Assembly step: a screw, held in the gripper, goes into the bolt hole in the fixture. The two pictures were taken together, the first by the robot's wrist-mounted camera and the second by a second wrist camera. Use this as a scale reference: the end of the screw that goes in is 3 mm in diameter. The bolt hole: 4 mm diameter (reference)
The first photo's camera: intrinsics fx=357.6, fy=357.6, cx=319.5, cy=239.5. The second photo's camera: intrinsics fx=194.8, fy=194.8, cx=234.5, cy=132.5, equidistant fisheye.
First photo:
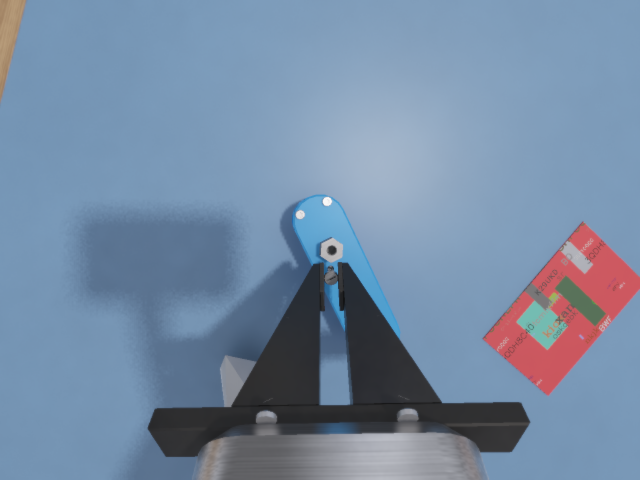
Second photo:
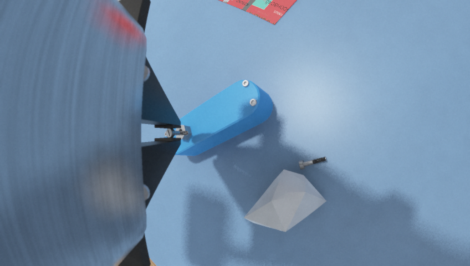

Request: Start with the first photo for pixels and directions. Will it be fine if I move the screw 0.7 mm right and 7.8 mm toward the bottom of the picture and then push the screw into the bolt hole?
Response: No. That move goes the wrong way. Tilt the screw's rear end 6.7° right and 4.3° toward the top of the picture, pivoting on its tip. Shift the screw 0.7 mm right and 7.8 mm toward the top of the picture. Then guide it straight in.
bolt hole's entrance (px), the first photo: (331, 250)
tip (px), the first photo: (330, 268)
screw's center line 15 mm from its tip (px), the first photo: (331, 277)
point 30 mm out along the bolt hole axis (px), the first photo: (343, 260)
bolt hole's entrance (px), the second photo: (180, 131)
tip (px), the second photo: (186, 133)
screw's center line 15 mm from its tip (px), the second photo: (170, 133)
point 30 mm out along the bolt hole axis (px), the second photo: (143, 125)
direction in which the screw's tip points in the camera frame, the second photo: [0.45, 0.00, 0.89]
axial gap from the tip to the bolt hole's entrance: 1.3 mm
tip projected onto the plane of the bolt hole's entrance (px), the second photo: (188, 133)
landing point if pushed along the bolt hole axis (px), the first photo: (330, 268)
